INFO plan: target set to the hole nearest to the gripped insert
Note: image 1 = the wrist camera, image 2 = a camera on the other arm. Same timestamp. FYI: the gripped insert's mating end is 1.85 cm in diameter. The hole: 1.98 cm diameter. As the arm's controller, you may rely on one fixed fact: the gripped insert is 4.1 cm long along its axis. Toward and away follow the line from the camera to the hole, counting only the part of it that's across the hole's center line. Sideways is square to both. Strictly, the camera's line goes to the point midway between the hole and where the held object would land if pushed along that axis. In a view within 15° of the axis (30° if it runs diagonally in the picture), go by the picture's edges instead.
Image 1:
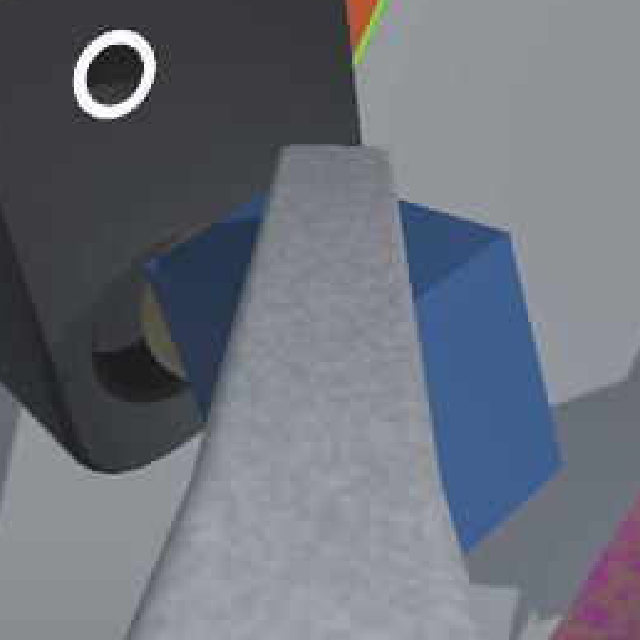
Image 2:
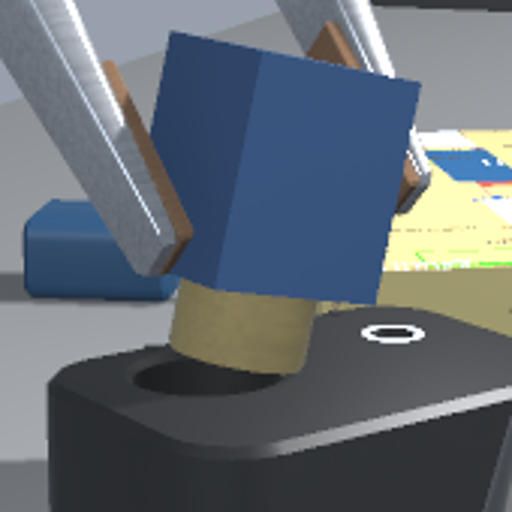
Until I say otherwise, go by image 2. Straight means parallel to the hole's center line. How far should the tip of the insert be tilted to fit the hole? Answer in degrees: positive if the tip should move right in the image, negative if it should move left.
+12°
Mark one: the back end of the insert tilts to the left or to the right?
right
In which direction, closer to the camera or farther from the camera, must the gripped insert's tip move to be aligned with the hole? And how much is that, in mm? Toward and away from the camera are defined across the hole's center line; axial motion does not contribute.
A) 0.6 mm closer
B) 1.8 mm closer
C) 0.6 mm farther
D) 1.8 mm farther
D
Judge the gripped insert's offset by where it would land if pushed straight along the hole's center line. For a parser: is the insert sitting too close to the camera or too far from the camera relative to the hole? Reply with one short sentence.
It is too close to the camera.
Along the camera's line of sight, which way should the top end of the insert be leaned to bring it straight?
Toward the camera
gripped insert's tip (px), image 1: [210, 298]
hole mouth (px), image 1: [175, 319]
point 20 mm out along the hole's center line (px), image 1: [283, 408]
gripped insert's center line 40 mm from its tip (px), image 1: [453, 413]
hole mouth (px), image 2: [205, 372]
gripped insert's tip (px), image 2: [235, 357]
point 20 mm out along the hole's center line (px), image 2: [205, 227]
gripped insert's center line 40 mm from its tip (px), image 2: [295, 64]
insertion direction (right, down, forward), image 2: [-0.02, 0.98, 0.21]
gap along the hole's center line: 2.5 mm
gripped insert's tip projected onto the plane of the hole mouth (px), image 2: [235, 375]
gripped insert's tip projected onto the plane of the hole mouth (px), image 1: [197, 288]
